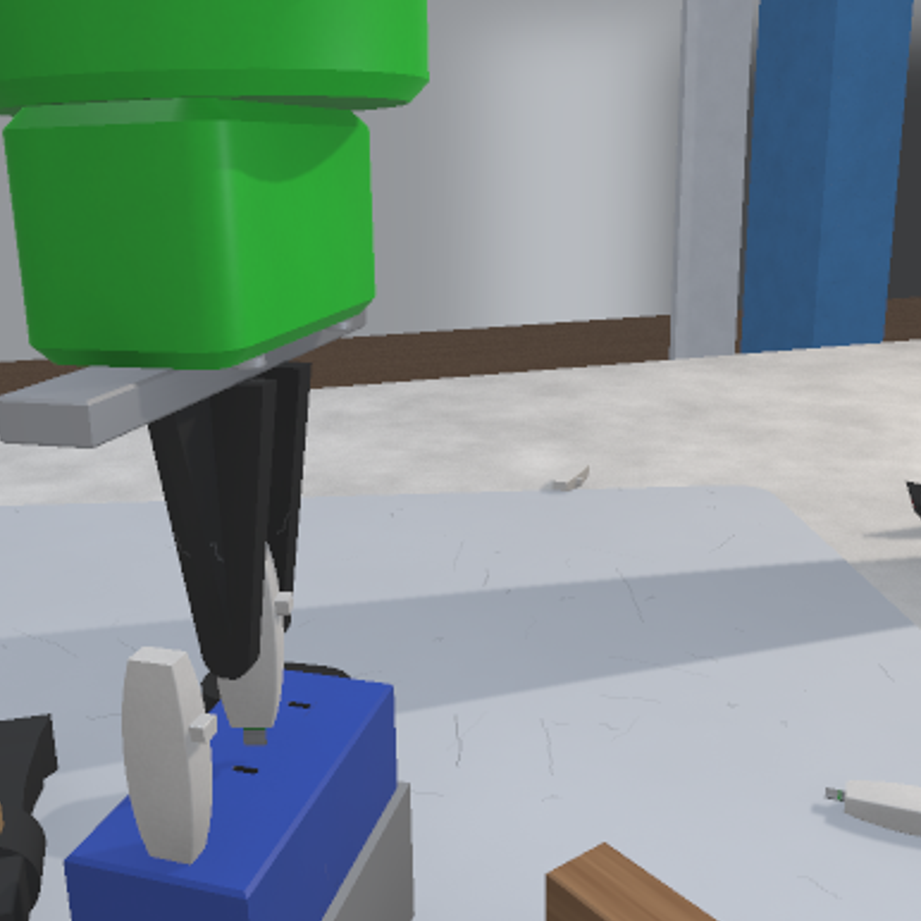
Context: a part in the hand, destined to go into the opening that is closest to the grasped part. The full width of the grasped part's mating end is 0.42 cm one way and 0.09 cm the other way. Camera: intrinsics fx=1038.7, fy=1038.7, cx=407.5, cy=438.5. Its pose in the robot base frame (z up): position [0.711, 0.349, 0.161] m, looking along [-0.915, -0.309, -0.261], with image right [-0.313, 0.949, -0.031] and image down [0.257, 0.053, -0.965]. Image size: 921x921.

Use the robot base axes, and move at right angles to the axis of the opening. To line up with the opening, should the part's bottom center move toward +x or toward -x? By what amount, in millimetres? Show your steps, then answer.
Move to the right ≈ -2.1 mm, along [-0.48, 0.87, 0.00]
Move away from the viewer ≈ -3.5 mm, along [-0.87, -0.48, 0.00]
x: -2.1 × -0.48 + -3.5 × -0.87 = 4.1 mm
Answer: +x, 4.1 mm

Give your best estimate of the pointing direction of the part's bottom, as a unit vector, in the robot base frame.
[0.02, 0.00, -1.00]

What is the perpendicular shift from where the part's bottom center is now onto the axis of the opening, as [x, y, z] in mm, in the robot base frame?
[4.0, -0.2, 0.0]

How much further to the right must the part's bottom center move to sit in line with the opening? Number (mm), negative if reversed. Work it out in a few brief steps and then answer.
Bottom at (255, 744), opening at (245, 769)
Gap along the axis ≈ 2.7 mm
Pushed straight in, it lands at (256, 757)
Its miss has a component of 11.9 px to the right
Scale that way ≈ 5.68 px/mm
Offset = 11.9 / 5.68 = 2.1 mm
Answer: -2.1

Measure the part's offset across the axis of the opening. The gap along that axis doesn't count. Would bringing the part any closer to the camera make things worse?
No

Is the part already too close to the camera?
No

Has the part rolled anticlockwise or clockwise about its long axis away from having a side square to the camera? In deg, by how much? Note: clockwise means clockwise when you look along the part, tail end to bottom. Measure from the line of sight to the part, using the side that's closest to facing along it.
Hard to tell from this view: probably between 33° clockwise and 10° anticlockwise. A closer look or another angle would help.

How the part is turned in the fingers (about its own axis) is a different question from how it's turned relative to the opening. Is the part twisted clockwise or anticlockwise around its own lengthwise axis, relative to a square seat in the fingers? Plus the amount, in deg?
Can't tell exactly from this view: somewhere between 9° anticlockwise and 52° anticlockwise. I'd look again from closer, or from another side.

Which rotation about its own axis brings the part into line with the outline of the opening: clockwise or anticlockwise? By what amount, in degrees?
Hard to tell from this view: probably between 29° clockwise and 14° anticlockwise. I'd look again from closer, or from another side.

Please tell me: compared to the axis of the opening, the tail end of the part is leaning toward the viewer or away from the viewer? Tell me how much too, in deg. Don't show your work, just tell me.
away, 1°

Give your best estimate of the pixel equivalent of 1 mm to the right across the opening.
5.7

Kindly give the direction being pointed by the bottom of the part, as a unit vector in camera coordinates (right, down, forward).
[0.02, 0.97, 0.24]

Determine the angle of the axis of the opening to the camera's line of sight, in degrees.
58°

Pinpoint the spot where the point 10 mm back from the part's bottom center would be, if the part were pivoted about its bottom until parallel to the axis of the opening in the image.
(251, 694)
